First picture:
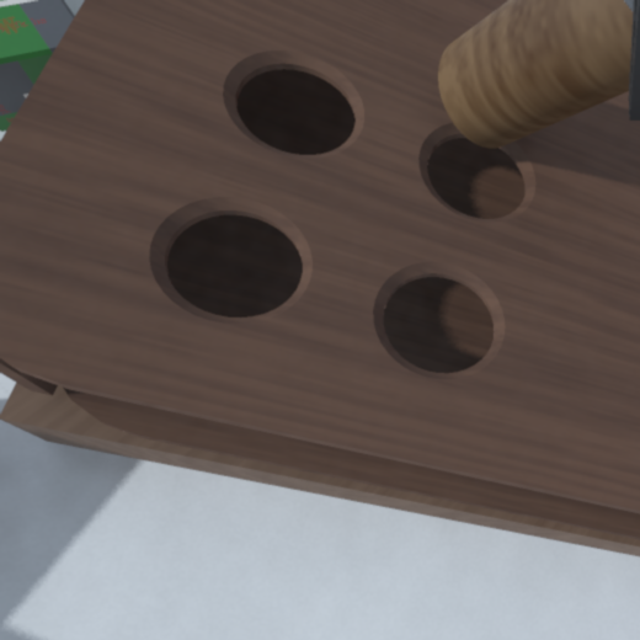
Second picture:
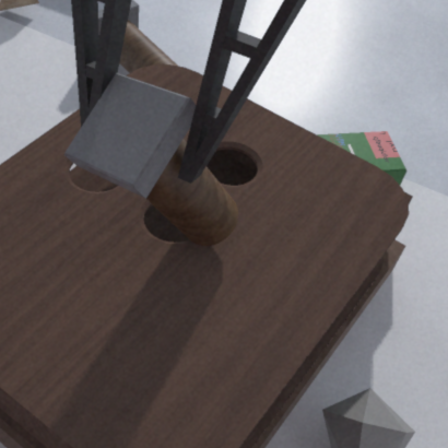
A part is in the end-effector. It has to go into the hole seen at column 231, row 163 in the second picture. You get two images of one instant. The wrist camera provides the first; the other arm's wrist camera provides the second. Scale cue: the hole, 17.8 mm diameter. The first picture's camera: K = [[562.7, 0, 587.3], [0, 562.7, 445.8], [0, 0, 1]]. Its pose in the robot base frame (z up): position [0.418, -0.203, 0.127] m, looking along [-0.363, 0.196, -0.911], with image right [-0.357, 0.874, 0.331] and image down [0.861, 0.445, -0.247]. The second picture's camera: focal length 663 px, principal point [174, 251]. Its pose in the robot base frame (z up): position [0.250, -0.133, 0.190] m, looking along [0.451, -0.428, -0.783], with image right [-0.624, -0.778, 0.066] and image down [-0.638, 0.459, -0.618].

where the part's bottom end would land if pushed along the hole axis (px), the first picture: [473, 114]
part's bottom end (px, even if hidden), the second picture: [213, 221]
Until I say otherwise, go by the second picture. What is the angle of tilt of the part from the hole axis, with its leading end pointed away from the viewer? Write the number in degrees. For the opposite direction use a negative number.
20
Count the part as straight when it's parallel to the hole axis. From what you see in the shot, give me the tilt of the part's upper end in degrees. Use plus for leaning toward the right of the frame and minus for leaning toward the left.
-26°
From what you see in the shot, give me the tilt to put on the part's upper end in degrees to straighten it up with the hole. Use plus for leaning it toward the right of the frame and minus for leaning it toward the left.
26°
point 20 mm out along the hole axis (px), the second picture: [239, 115]
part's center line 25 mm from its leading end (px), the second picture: [176, 182]
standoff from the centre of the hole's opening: 3.6 mm
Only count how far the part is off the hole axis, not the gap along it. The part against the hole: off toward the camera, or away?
toward the camera
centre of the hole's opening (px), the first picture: [296, 103]
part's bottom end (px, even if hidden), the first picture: [476, 98]
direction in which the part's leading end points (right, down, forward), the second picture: [0.42, 0.37, 0.83]
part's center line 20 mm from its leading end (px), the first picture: [547, 56]
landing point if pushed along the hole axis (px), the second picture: [211, 229]
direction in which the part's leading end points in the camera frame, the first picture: [-0.69, -0.13, 0.72]
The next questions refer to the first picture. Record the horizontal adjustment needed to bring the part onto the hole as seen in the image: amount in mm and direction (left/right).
28.8 mm left
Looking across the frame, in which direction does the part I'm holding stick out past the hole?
To the right.
